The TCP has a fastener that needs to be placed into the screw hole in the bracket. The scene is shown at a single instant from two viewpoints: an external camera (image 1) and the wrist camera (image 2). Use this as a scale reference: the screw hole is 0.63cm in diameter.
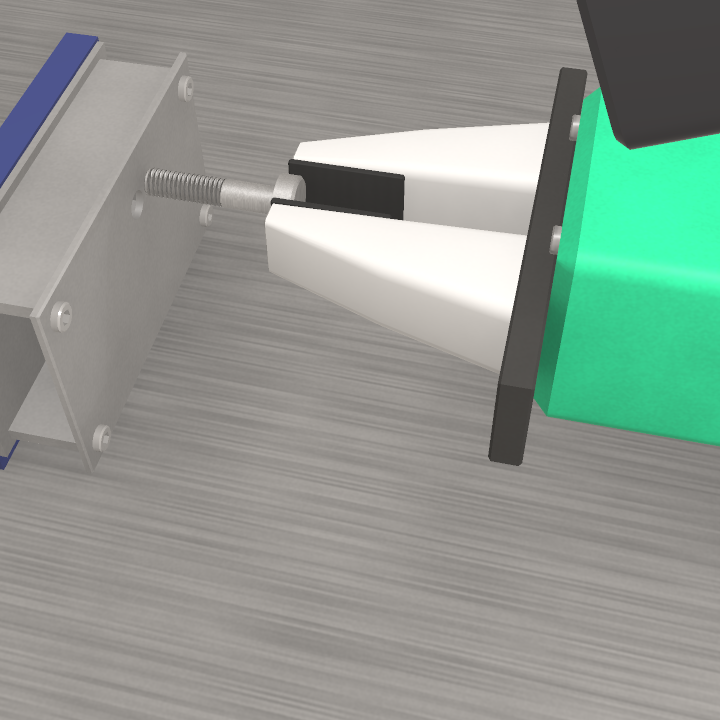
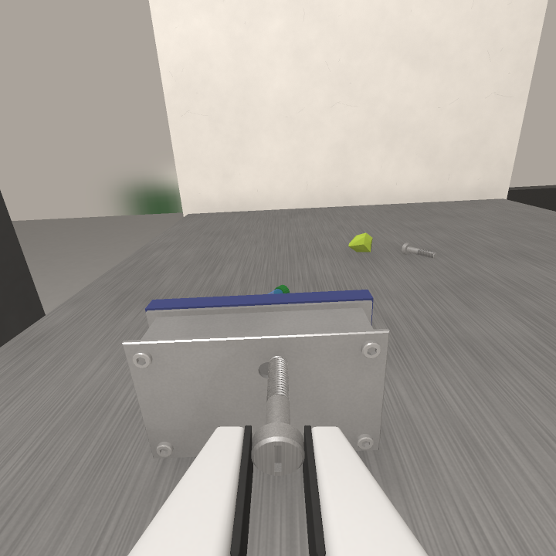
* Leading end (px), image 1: [149, 181]
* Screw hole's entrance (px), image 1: [137, 205]
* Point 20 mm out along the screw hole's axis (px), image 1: [229, 219]
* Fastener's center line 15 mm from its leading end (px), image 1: [218, 191]
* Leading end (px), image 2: [278, 363]
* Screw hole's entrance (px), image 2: [268, 370]
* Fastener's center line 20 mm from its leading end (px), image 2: [278, 414]
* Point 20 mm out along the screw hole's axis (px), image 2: [266, 420]
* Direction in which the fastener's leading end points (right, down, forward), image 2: [0.00, -0.38, 0.92]
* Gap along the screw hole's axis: 2 mm
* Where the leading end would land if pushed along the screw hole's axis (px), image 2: [278, 359]
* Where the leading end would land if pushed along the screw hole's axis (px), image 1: [139, 179]
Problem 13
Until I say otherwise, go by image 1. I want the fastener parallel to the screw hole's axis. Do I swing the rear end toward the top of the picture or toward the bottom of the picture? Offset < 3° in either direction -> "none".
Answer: none
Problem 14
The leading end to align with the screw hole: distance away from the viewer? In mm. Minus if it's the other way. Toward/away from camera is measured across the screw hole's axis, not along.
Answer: 0
